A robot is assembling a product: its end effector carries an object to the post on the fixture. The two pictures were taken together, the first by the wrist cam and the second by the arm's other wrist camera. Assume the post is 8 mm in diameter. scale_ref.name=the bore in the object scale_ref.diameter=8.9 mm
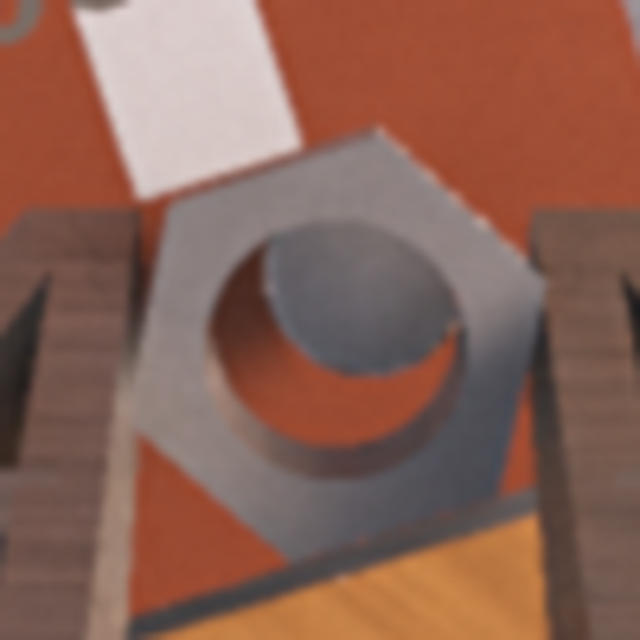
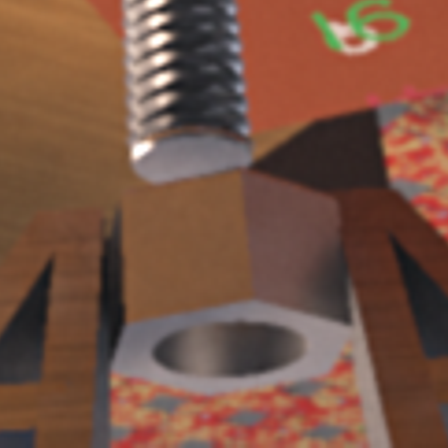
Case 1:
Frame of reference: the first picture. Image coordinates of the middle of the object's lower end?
[334, 325]

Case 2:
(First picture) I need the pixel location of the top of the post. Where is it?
[369, 276]

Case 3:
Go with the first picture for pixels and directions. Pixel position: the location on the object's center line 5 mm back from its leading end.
[335, 344]

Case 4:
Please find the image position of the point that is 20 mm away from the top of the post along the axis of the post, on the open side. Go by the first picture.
[383, 349]

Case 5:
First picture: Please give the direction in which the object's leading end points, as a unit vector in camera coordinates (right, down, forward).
[0.00, -0.13, 0.99]

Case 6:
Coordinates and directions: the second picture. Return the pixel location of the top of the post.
[191, 162]

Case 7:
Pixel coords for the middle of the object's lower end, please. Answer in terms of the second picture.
[218, 218]

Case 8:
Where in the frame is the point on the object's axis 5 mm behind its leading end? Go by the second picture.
[226, 313]

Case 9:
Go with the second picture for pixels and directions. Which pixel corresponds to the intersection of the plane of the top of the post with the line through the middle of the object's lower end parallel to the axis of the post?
[212, 151]

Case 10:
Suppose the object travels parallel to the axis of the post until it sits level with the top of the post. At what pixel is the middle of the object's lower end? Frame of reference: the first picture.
[333, 312]

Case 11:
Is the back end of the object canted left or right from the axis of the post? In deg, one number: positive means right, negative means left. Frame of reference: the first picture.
0

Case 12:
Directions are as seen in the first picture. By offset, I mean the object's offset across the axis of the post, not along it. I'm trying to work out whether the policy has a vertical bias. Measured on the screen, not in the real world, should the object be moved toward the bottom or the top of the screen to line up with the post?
Top

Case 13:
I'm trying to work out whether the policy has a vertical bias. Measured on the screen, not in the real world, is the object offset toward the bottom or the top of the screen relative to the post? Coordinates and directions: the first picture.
Bottom

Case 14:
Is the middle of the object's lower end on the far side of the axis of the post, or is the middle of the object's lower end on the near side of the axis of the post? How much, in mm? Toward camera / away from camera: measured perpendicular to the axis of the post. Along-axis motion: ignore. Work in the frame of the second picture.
1.4 mm to the near side

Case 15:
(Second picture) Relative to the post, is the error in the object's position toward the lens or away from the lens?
Toward the lens
